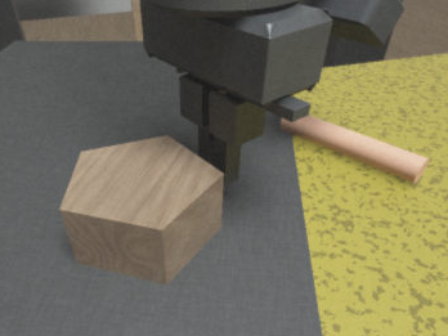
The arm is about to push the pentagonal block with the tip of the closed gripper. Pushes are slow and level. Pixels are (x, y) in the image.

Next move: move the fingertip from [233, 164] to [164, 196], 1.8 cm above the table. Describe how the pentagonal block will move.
It slides along with almost no turn.
